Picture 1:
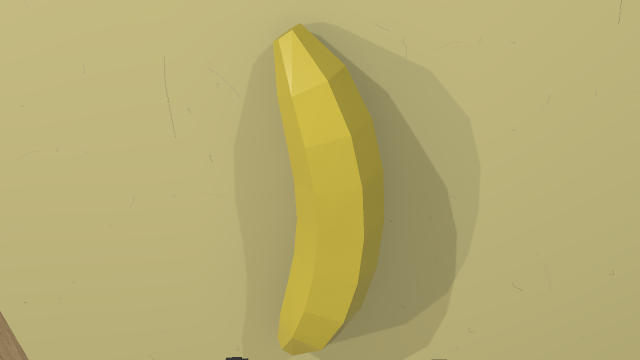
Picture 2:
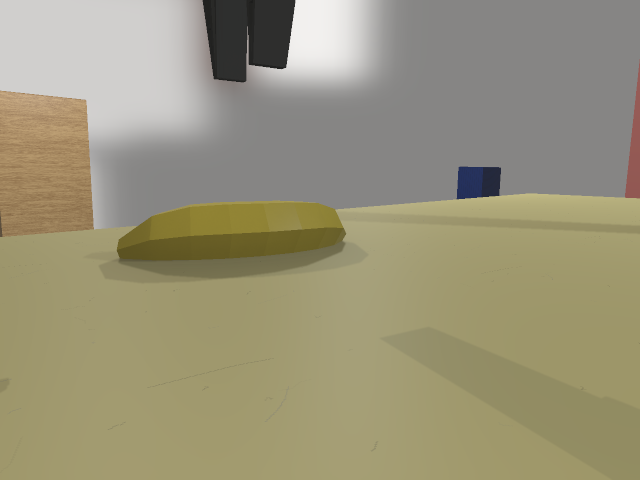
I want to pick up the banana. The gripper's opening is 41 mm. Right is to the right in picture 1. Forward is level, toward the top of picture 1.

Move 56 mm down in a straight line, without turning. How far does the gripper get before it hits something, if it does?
All the way
